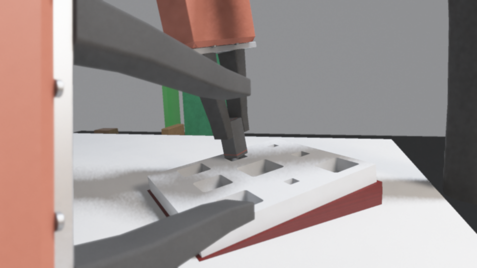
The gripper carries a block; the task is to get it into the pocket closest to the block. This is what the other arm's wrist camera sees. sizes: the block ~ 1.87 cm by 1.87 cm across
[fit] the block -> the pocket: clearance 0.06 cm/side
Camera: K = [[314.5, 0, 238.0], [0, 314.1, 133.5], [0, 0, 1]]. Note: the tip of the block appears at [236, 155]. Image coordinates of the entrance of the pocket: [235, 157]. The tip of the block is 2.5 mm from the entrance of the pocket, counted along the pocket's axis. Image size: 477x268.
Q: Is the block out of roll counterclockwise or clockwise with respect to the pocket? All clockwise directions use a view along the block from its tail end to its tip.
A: Counterclockwise
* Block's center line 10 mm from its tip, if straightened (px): [234, 146]
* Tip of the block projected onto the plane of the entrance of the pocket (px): [236, 157]
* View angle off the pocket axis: 73°
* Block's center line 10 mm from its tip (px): [234, 146]
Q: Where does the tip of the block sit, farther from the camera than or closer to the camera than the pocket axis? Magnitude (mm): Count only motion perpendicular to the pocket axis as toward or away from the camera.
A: Unclear from this view: somewhere between 7 mm closer and 9 mm farther. A closer look or another angle would help.
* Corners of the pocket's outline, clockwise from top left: [223, 157], [239, 152], [248, 156], [231, 161]
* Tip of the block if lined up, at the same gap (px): [235, 154]
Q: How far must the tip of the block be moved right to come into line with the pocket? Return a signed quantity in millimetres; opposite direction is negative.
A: -1
